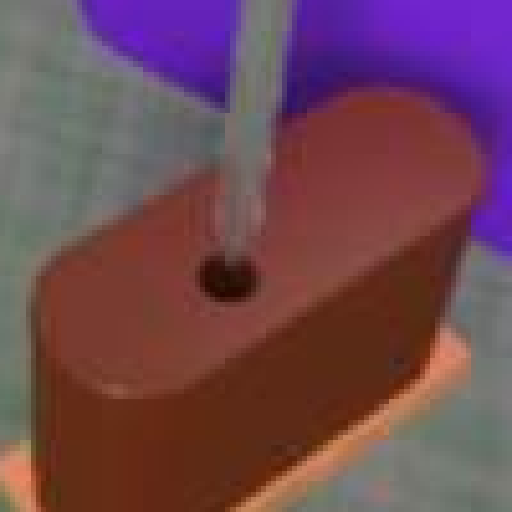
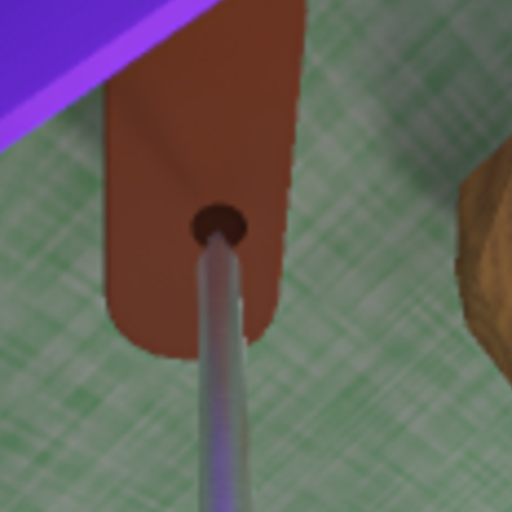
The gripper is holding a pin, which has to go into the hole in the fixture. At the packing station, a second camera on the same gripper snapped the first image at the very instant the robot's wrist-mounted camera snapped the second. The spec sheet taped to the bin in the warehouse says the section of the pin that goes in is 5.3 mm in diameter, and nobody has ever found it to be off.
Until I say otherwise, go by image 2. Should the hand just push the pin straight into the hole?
Yes. It's lined up and straight, so guide it straight in.
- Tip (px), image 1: (231, 263)
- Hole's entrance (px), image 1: (228, 278)
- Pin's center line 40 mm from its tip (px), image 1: (266, 16)
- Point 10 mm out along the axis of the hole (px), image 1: (235, 224)
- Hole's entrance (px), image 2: (218, 227)
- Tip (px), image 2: (217, 233)
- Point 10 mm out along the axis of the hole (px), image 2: (220, 269)
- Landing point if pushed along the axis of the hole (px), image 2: (217, 224)
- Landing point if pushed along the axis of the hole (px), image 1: (230, 274)
